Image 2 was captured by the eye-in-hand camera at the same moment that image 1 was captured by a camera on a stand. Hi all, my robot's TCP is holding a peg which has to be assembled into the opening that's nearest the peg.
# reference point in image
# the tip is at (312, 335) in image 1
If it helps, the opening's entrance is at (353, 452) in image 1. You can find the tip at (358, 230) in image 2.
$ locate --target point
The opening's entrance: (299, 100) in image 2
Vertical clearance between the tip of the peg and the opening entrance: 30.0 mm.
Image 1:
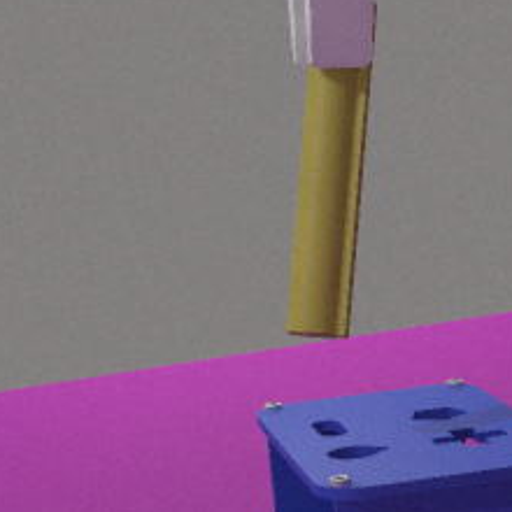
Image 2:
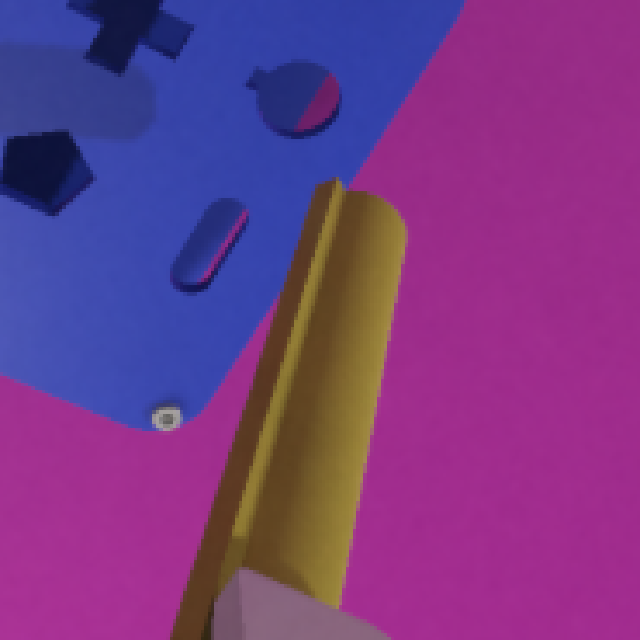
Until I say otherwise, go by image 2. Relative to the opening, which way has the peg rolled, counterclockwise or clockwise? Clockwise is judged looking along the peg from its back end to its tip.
clockwise

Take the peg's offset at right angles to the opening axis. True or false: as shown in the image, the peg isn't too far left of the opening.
True

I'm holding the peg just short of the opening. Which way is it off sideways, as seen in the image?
Right.

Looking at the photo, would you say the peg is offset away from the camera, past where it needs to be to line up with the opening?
Yes

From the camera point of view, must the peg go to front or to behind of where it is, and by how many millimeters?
To front, 6 mm

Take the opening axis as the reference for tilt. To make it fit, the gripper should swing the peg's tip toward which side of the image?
Left

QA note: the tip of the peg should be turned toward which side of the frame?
Left
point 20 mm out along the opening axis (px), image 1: (346, 373)
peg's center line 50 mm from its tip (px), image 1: (330, 130)
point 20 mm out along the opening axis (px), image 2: (312, 161)
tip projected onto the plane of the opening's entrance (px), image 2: (332, 128)
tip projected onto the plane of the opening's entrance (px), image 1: (323, 454)

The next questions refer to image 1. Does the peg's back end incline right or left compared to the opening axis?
right

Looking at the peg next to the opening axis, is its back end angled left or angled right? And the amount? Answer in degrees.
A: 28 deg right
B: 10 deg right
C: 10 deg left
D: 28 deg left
B
